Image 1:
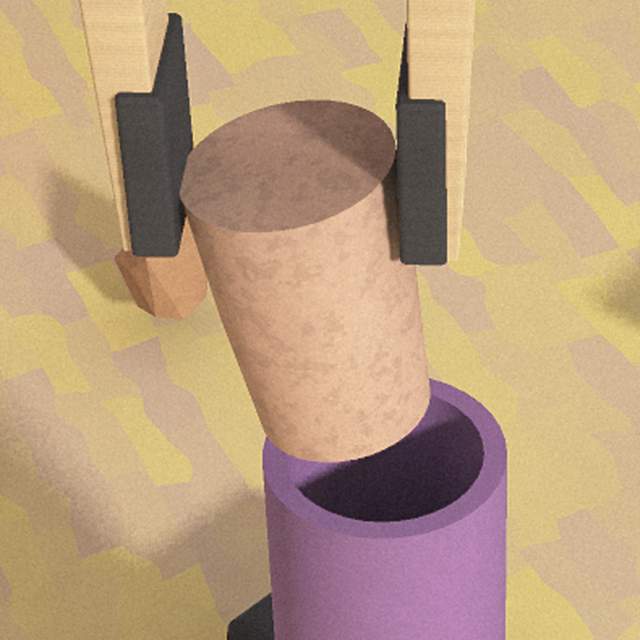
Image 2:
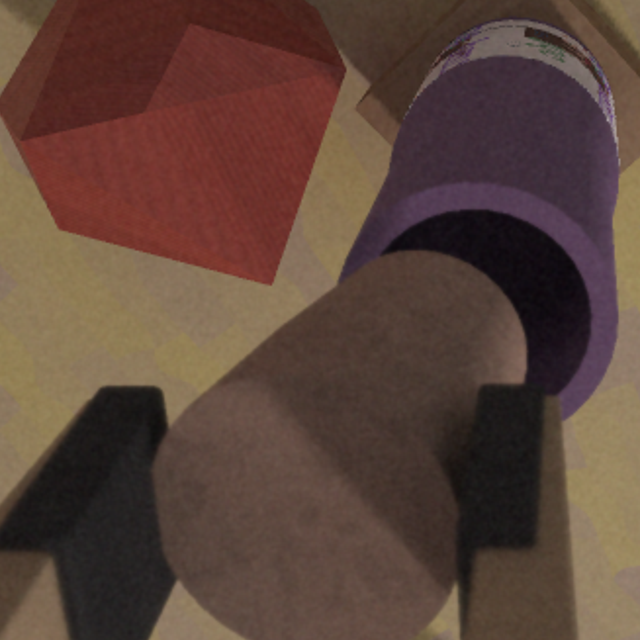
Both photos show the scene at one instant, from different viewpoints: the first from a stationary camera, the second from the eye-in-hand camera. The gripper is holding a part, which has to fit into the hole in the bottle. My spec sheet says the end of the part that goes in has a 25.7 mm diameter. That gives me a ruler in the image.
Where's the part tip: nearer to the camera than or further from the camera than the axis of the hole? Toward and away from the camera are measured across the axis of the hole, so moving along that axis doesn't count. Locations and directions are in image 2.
Further
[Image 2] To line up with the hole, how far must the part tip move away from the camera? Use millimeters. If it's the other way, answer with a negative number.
-1
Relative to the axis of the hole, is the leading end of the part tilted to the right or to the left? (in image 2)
Right
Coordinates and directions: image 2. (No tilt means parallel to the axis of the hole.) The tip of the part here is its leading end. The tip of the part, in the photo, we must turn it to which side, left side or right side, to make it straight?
left
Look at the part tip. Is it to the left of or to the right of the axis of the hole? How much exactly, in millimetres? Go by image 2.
Left, 5 mm
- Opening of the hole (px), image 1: [384, 453]
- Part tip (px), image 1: [345, 403]
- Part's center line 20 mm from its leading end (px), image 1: [316, 285]
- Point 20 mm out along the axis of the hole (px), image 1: [381, 337]
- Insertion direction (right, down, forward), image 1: [0.03, 0.76, 0.65]
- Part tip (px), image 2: [425, 348]
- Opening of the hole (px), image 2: [476, 320]
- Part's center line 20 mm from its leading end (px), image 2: [371, 427]
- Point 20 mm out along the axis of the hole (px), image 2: [462, 391]
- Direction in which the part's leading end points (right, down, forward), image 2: [0.17, -0.37, 0.91]
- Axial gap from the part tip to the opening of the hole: 8 mm
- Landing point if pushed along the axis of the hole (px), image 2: [433, 320]
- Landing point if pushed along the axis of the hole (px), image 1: [347, 451]
